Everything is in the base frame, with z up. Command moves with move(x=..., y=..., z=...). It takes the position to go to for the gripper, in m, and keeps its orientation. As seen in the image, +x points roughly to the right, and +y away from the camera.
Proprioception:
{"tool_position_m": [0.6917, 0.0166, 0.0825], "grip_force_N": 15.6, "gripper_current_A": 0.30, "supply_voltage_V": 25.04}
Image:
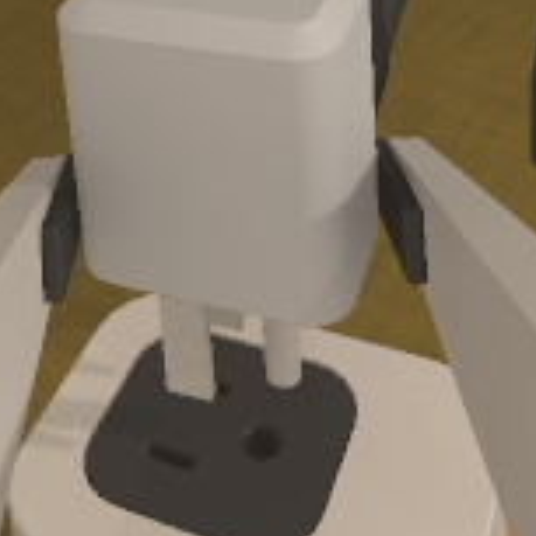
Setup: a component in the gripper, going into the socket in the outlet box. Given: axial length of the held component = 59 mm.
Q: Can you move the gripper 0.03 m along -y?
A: move(x=0.6917, y=-0.0134, z=0.0825)

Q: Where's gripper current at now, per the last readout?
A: 0.30 A

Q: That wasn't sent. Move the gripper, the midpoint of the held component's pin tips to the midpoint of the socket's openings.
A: move(x=0.6882, y=0.0160, z=0.0722)
